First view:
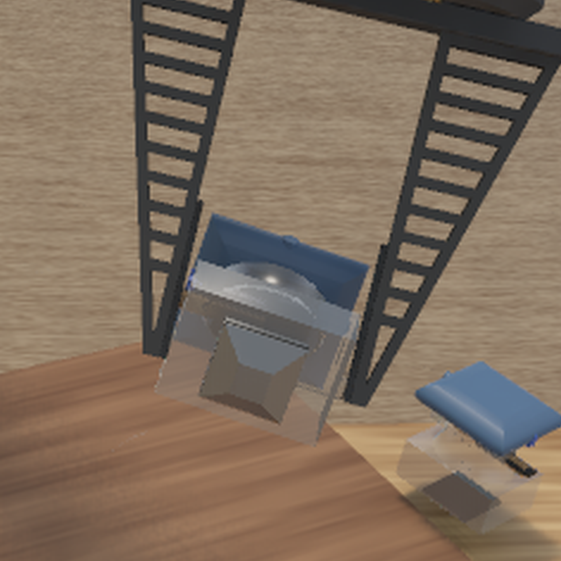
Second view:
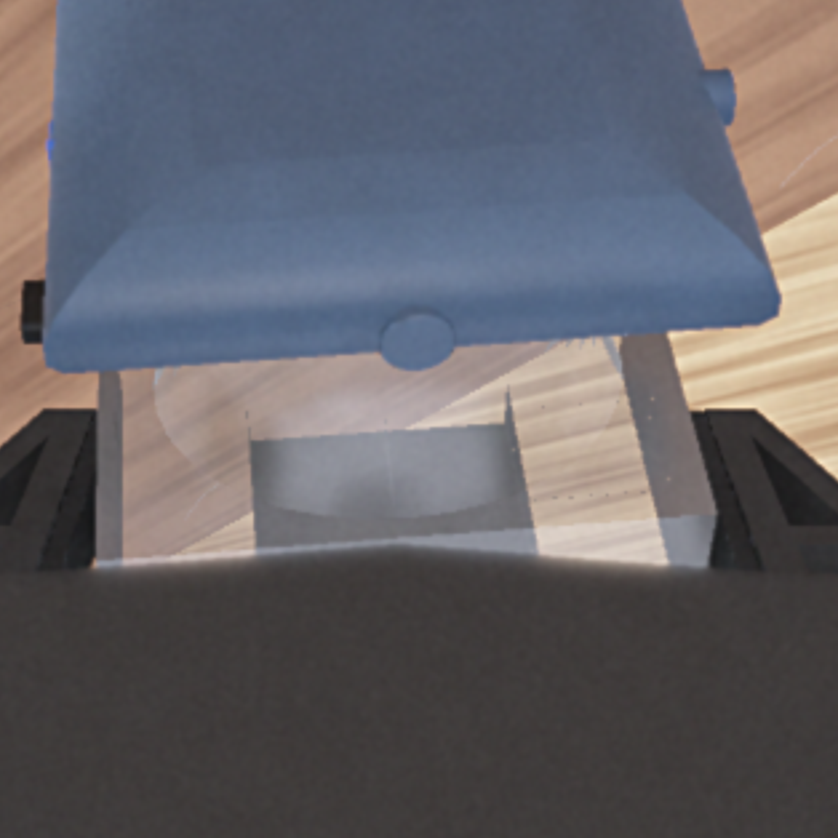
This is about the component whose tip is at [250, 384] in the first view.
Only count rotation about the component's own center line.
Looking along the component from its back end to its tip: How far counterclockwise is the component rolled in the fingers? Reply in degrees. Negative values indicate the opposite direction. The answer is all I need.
6
